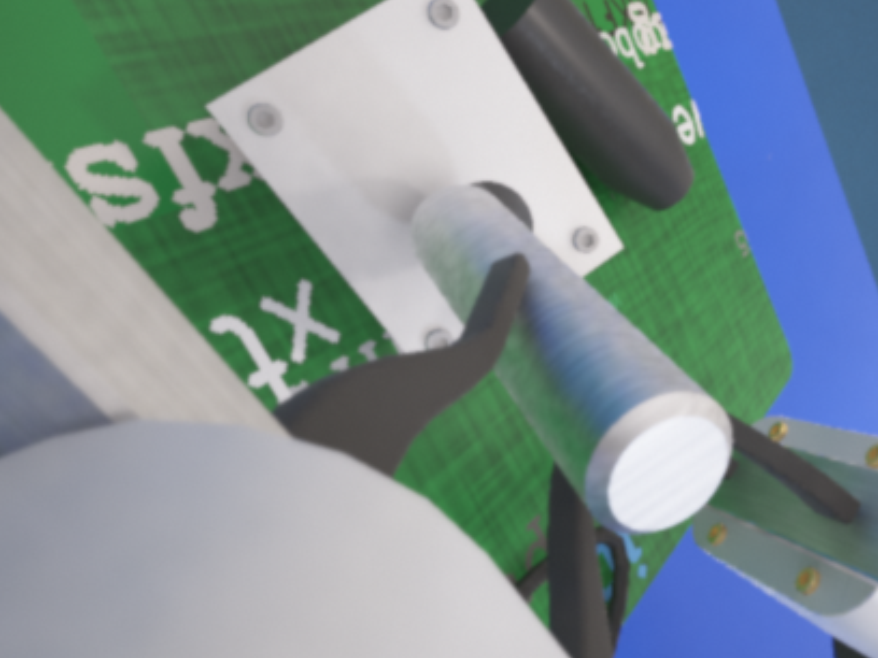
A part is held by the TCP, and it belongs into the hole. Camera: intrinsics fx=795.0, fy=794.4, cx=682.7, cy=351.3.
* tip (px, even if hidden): [457, 229]
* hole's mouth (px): [488, 228]
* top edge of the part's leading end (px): [456, 192]
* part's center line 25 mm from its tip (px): [509, 289]
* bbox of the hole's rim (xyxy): [440, 180, 533, 274]
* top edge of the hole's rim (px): [485, 180]
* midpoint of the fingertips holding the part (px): [552, 325]
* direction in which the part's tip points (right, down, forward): [-0.49, -0.44, 0.75]
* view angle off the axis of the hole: 13°
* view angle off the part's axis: 24°
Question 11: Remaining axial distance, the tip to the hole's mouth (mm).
Hard to tell from nearly end-on: about 2 to 17 mm. A look from the side would help.
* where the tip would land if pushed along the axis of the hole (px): [447, 223]
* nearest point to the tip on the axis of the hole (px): [501, 234]
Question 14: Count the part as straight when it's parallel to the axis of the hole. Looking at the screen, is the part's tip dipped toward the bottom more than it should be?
No
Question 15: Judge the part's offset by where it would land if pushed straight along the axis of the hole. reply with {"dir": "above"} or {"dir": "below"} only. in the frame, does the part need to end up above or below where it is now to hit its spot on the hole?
{"dir": "below"}
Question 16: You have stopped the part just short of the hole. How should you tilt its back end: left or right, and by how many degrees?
Left, 5°
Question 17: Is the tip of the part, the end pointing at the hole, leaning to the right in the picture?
No
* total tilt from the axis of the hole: 13°
